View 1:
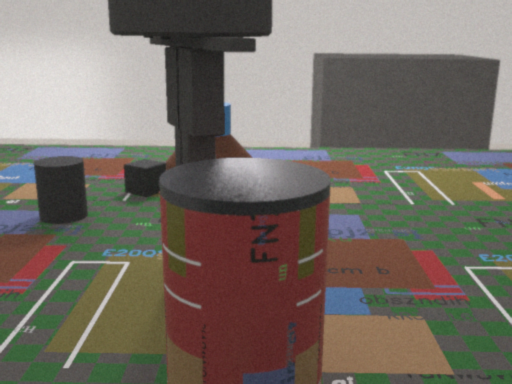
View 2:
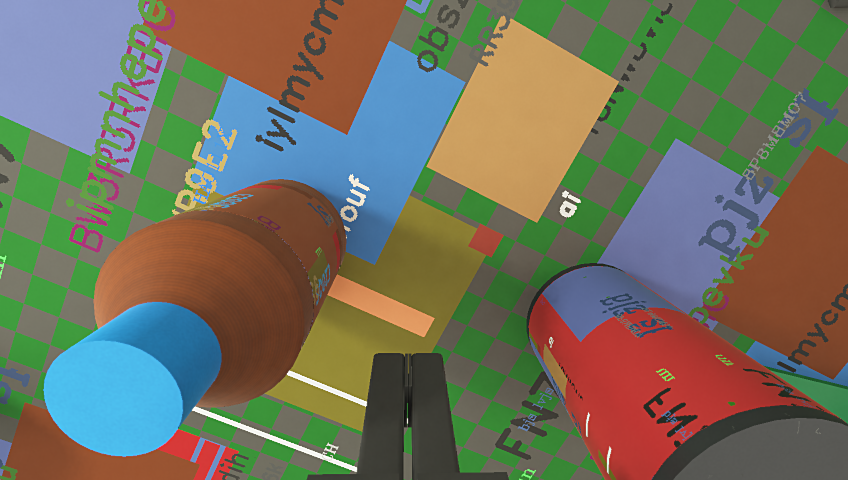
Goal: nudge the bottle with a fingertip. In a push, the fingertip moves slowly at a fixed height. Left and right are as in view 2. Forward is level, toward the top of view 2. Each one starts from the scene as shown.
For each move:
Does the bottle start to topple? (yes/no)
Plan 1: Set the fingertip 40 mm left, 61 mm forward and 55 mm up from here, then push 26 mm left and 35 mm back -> yes
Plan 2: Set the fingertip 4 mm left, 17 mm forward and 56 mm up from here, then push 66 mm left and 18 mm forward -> yes
